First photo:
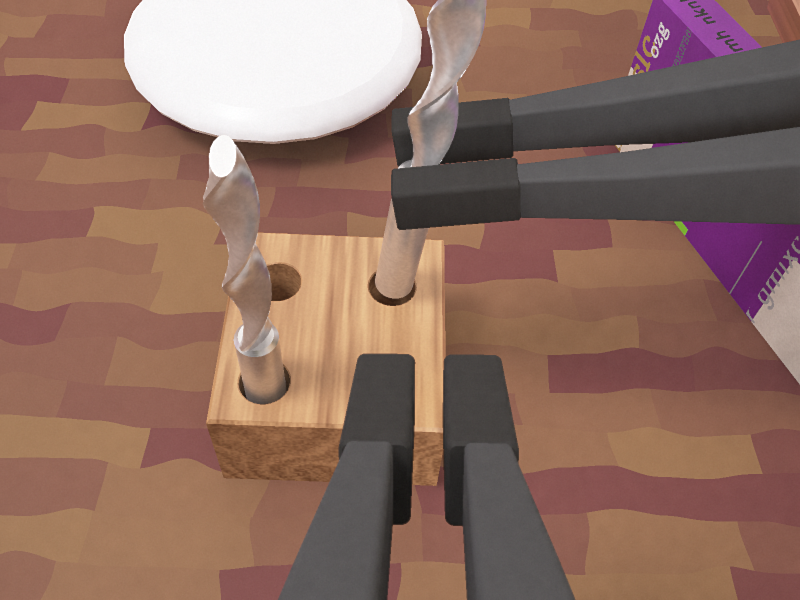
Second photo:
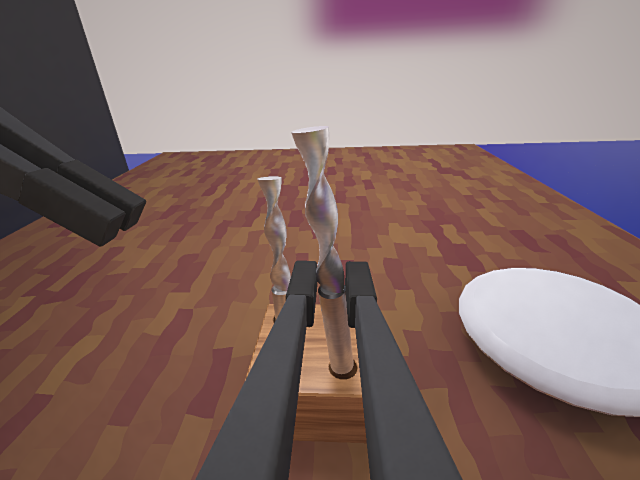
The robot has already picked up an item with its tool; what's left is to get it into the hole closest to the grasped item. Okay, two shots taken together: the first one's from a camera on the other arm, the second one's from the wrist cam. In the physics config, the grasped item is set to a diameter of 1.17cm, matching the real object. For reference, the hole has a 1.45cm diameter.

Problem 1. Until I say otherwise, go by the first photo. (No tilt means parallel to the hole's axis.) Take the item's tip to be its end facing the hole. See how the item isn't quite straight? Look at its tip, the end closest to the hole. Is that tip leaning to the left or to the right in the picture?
Left
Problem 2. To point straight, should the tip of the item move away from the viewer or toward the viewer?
toward
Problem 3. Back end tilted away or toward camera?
toward
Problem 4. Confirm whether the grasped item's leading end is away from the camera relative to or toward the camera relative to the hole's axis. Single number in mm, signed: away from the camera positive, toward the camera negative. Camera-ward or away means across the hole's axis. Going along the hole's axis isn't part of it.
-0.5
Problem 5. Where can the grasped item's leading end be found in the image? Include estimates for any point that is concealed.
x=393, y=284
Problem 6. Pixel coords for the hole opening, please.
x=392, y=286
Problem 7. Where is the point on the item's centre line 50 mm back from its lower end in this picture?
x=417, y=182
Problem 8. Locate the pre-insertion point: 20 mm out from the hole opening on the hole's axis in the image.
x=394, y=245
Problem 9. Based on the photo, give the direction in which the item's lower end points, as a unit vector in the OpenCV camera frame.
[-0.13, 0.51, 0.85]
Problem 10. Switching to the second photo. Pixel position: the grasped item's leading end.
x=342, y=365
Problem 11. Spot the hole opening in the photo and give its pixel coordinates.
x=343, y=367
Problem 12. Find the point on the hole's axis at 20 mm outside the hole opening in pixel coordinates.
x=343, y=338
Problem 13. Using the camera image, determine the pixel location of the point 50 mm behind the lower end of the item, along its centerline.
x=332, y=292
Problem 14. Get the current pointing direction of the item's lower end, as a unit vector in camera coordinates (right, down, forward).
[0.12, 0.83, 0.55]
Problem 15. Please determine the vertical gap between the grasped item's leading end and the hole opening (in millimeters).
1.7 mm
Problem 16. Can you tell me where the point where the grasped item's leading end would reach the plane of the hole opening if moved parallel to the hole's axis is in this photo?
x=342, y=367
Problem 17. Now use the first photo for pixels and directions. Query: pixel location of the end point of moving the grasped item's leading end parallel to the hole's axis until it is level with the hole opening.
x=393, y=287
